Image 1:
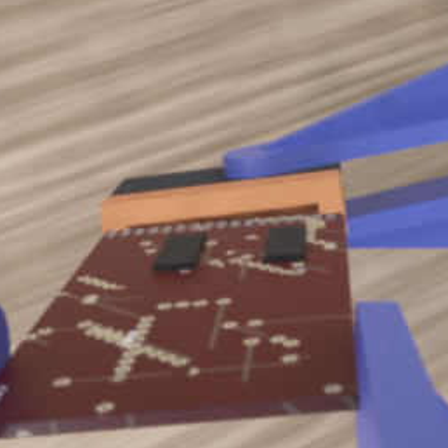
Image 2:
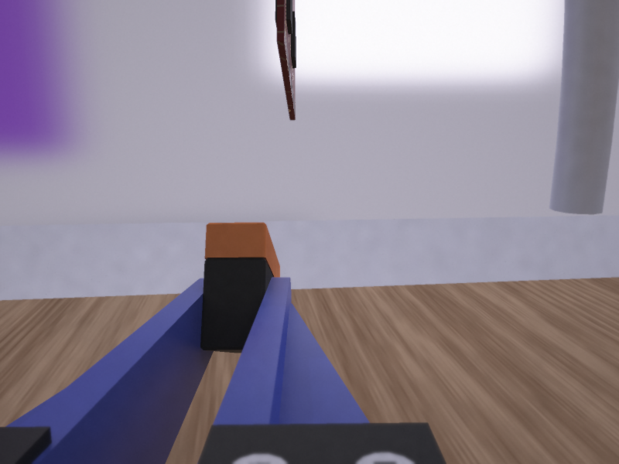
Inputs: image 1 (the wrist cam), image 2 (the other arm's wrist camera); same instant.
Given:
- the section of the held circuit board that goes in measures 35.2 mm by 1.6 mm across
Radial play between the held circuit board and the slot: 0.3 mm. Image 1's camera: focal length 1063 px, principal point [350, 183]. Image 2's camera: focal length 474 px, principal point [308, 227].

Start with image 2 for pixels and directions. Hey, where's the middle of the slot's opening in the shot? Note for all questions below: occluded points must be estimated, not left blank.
[250, 248]
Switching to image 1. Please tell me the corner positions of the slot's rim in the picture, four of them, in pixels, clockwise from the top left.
[127, 226], [318, 204], [319, 216], [129, 238]
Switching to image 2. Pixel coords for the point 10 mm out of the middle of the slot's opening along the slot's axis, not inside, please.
[251, 208]
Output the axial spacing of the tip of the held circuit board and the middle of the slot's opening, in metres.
0.0404 m
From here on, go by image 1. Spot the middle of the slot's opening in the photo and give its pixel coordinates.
[223, 221]
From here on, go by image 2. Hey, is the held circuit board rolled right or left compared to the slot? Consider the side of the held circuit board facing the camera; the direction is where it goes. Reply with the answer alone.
left
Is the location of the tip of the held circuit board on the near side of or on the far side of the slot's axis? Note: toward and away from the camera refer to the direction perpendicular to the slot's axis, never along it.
near side
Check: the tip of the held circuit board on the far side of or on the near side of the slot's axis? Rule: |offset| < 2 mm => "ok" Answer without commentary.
near side
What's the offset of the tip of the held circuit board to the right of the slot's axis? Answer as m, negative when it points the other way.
0.0086
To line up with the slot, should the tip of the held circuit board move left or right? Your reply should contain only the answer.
left
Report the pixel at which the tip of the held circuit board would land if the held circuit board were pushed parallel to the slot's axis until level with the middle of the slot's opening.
[287, 242]
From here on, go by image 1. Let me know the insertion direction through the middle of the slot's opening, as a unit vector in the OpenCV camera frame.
[-0.02, -0.21, 0.98]
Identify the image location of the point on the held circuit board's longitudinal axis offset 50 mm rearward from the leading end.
[182, 350]
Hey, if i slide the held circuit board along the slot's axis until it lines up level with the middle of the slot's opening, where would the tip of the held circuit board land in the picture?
[245, 170]
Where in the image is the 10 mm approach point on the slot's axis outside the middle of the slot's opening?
[218, 235]
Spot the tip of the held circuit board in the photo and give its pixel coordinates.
[226, 226]
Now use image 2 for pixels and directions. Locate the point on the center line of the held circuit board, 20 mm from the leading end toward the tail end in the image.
[287, 19]
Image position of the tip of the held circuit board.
[287, 86]
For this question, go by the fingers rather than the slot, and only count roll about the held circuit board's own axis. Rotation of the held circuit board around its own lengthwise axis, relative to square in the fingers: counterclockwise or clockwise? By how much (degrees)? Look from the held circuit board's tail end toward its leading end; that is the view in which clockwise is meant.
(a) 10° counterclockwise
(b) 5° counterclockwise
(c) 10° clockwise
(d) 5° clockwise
b
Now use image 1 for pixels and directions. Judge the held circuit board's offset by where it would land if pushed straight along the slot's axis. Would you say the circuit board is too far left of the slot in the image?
No
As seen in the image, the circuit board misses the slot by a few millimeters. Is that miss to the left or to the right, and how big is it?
To the right, 4.3 mm
